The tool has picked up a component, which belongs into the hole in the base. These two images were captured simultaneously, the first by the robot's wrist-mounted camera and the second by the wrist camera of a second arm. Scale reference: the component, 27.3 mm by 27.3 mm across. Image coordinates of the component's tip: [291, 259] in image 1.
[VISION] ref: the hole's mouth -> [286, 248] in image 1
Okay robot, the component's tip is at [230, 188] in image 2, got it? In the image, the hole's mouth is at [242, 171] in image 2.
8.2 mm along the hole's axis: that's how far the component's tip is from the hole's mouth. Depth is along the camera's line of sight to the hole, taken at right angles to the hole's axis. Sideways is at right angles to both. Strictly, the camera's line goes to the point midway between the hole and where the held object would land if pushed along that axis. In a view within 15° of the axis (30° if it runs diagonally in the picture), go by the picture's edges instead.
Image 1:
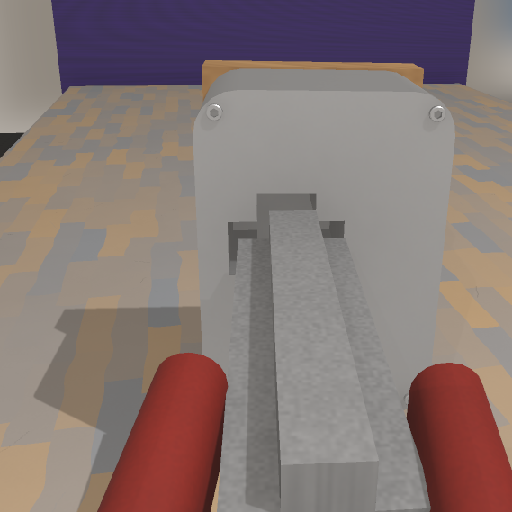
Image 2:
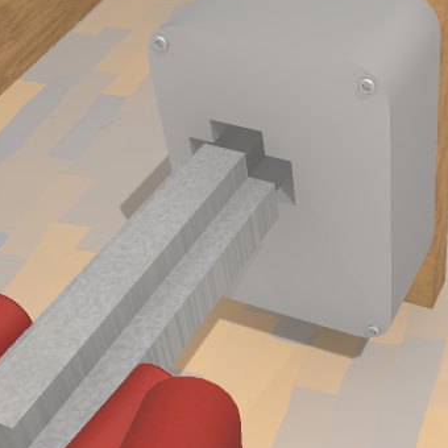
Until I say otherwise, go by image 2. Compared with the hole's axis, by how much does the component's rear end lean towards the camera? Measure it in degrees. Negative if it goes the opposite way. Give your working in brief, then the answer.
Tip at [230, 188]
50 mm back along its center line: [121, 322]
If it were straight, that would be at [121, 323]
The difference has a component of 0.1 px closer to the camera
At about 2.25 px/mm, that's 0.1 / 2.25 = 0.0 mm
Its rear end leans asin(0.0 / 50) = 0° that way
Answer: 0

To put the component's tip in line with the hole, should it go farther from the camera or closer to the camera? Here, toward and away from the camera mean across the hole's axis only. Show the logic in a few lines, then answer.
Image 2: tip at [230, 188], hole at [242, 171]
Image 1: tip at [291, 259], hole at [286, 248]
Let g be the gap along the axis, d the offset away from image 2's camera, and s the offset to the right in image 2
s ≈ 0.6 mm
In image 2 it looks 5.5 mm out along the axis: 0.76 g + 0.65 d = 5.5
In image 1 it looks 1.1 mm across the axis (right is positive): -0.66 d + 0.75 s = 1.1
Solving: g = 8.1 mm, d = -1.0 mm
Answer: Farther

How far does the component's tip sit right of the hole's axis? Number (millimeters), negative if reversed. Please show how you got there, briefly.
Tip at [230, 188], hole at [242, 171]
Gap along the axis ≈ 8.2 mm
Pushed straight in, it lands at [245, 170]
Its miss has a component of 2.2 px right
Scale that way ≈ 3.69 px/mm
Offset = 2.2 / 3.69 = 0.6 mm
Answer: 0.6

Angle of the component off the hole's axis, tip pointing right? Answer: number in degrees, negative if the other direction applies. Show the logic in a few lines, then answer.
Tip at [230, 188]
50 mm back along its center line: [121, 322]
If it were straight, that would be at [121, 323]
The difference has a component of 0.7 px left
At about 4.5 px/mm, that's 0.7 / 4.5 = 0.2 mm
Its rear end leans asin(0.2 / 50) = 0° that way
Answer: 0
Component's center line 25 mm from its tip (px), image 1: [297, 307]
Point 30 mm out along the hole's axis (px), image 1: [292, 302]
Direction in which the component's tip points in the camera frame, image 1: [-0.09, -0.34, 0.94]
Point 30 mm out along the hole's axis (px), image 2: [184, 242]
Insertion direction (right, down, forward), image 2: [0.35, -0.59, 0.72]
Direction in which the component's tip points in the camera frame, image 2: [0.35, -0.59, 0.72]
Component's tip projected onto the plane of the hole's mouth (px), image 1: [290, 246]

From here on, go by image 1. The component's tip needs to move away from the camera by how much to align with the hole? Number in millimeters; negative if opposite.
0.4
